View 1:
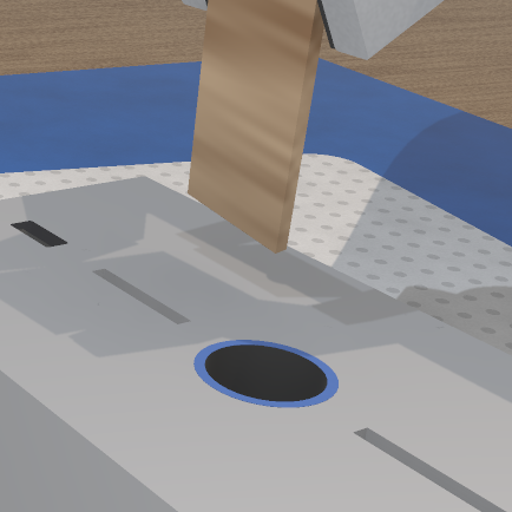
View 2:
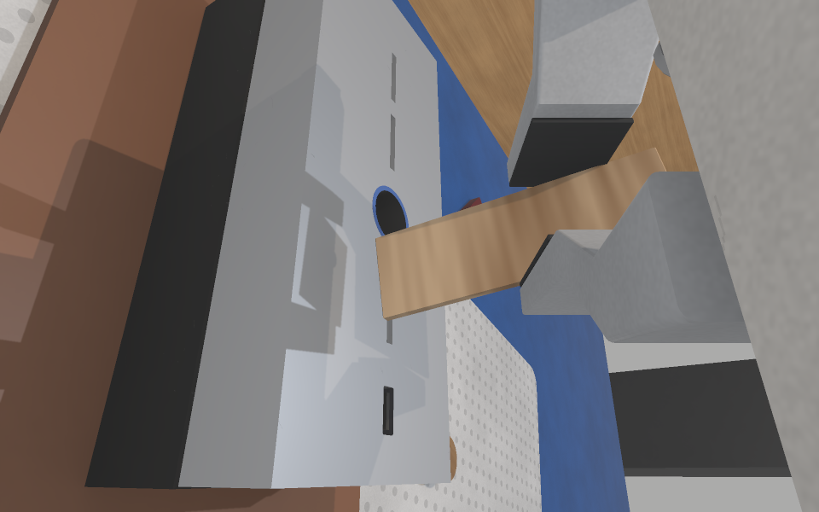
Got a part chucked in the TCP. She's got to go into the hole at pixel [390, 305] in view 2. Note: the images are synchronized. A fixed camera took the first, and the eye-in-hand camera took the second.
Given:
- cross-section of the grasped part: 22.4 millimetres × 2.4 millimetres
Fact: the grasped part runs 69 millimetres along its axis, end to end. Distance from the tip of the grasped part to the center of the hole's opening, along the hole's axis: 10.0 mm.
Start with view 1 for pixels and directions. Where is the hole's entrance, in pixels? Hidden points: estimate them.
(139,295)
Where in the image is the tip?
(235,221)
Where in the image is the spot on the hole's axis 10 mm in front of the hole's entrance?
(146,239)
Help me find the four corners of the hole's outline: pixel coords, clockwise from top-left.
(91,271), (104,268), (191,321), (177,324)
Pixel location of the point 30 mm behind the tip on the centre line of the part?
(257,56)
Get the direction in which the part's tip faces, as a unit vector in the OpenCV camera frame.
[0.02, 0.80, 0.60]
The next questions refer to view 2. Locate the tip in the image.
(380,278)
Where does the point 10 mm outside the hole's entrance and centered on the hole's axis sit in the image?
(419,299)
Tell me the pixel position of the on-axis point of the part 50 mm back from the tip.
(581,218)
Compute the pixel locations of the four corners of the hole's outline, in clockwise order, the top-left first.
(388,268), (393,271), (392,344), (386,342)
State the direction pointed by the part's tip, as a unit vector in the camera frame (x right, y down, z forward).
[-0.91, 0.28, 0.30]
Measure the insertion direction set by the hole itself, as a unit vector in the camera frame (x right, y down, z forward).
[-0.85, 0.22, 0.48]
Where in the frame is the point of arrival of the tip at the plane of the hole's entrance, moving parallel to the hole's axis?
(349,285)
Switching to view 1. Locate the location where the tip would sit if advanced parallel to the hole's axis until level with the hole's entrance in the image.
(226,275)
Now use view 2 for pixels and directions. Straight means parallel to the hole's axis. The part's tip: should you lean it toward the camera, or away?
away
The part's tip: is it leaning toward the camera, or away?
toward
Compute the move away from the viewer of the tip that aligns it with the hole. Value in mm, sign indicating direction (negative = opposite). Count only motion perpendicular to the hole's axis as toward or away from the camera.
18
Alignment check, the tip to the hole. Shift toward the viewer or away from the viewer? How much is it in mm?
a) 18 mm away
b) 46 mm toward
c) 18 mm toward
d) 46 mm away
a
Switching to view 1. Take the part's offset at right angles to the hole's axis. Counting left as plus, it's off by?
-14 mm
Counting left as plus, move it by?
14 mm
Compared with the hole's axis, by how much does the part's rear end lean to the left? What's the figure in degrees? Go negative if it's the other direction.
1
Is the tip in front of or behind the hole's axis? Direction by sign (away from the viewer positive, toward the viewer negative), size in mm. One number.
13
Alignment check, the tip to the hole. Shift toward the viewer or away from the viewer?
Toward
